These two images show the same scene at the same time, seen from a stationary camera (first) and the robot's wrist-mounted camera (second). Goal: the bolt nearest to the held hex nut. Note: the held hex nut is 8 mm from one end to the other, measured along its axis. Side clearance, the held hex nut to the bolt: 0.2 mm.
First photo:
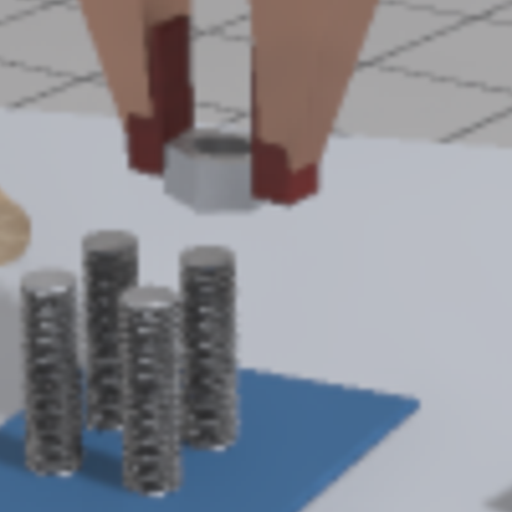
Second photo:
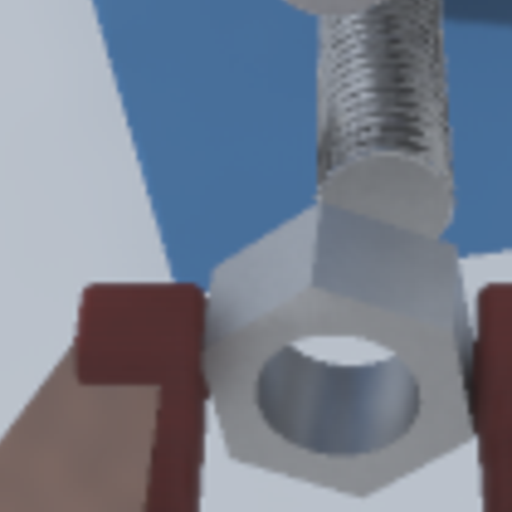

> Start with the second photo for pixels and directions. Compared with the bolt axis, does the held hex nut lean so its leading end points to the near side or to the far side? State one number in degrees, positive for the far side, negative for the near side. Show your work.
Leading end at (346, 307)
10 mm back along its center line: (336, 413)
If it were straight, that would be at (346, 412)
The difference has a component of 1.6 px to the far side
At about 11.77 px/mm, that's 1.6 / 11.77 = 0.1 mm
Its tail end leans asin(0.1 / 10) = 1° that way, so its leading end points to the near side
=> -1
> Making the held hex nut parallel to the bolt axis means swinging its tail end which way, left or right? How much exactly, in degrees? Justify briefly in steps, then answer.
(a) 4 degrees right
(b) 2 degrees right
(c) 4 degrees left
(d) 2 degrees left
Leading end at (346, 307)
10 mm back along its center line: (336, 413)
If it were straight, that would be at (346, 412)
The difference has a component of 10.9 px left
At about 16.05 px/mm, that's 10.9 / 16.05 = 0.7 mm
Its tail end leans asin(0.7 / 10) = 4° that way, so its leading end points right
=> a
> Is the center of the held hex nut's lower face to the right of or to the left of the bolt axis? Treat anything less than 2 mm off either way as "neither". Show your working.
Leading end at (346, 307), bolt at (385, 207)
Gap along the axis ≈ 10.8 mm
Pushed straight on, it lands at (346, 207)
Its miss has a component of 39.3 px left
Scale that way ≈ 14.19 px/mm
Offset = 39.3 / 14.19 = 2.8 mm
=> Left
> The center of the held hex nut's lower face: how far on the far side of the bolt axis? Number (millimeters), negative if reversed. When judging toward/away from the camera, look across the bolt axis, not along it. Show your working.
The second photo: leading end at (346, 307), bolt at (385, 207)
The first photo: leading end at (220, 195), bolt at (207, 254)
Let g be the gap along the axis, d the offset away from the second photo's camera, and s the offset to the right in the second photo
s ≈ -2.8 mm
In the second photo it looks 6.5 mm out along the axis: 0.61 g + 0.79 d + 0.01 s = 6.5
In the first photo it looks 9.6 mm out along the axis: 0.94 g + 0.27 d + 0.2 s = 9.6
Solving: g = 10.8 mm, d = -0.1 mm
=> -0.1
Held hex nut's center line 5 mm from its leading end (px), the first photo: (222, 166)
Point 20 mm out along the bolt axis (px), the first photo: (206, 137)
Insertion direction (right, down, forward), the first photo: [0.02, 0.88, 0.47]
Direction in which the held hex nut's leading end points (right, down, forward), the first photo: [-0.04, 0.87, 0.49]
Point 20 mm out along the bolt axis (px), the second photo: (391, 404)
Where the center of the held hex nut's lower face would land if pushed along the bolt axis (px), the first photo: (220, 258)
